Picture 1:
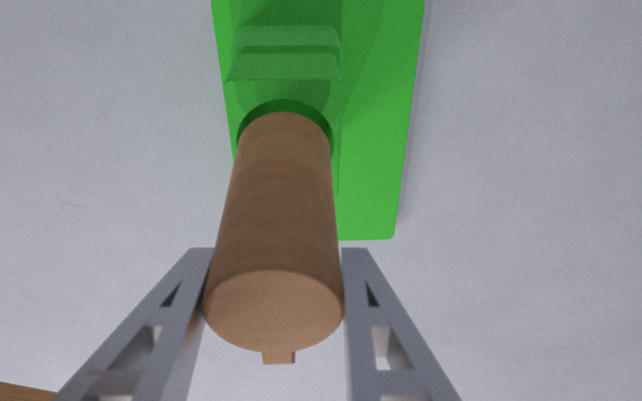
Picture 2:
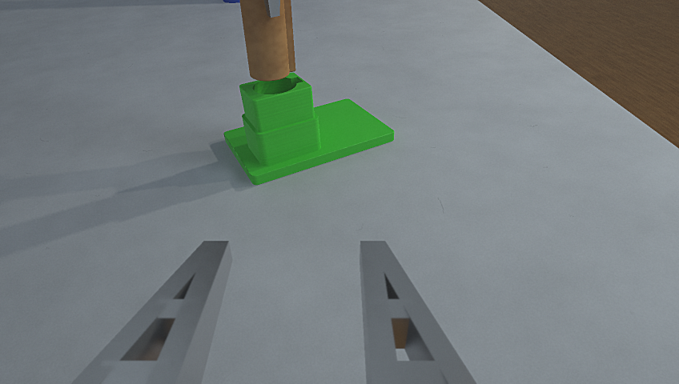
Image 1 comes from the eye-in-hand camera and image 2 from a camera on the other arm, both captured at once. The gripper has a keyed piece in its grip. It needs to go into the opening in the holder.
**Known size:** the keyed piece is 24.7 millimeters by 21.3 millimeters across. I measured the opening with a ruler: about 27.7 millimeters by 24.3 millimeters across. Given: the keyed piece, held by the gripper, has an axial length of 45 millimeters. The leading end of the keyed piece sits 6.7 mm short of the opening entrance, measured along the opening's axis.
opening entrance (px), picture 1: (285, 145)
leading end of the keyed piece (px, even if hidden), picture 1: (284, 152)
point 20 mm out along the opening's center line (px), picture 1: (282, 191)
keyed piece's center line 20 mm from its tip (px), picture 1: (280, 207)
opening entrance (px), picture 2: (274, 85)
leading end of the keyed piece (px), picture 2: (269, 74)
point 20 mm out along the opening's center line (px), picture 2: (269, 48)
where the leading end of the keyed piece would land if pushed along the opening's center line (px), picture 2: (271, 86)
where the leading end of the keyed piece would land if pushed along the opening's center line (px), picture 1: (285, 138)
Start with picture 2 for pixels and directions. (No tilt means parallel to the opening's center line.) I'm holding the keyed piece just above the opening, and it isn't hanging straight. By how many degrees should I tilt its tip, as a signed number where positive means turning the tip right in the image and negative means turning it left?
3°
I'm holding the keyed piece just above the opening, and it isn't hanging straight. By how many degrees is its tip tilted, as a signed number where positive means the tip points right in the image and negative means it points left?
-3°
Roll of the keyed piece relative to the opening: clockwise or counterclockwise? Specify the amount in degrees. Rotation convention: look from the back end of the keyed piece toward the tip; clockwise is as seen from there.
0 degrees
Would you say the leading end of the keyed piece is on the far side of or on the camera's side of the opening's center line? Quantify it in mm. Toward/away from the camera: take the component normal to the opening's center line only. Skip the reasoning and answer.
0.6 mm to the camera's side
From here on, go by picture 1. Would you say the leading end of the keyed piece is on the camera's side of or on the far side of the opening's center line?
camera's side
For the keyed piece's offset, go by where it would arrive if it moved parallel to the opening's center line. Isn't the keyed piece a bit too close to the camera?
Yes
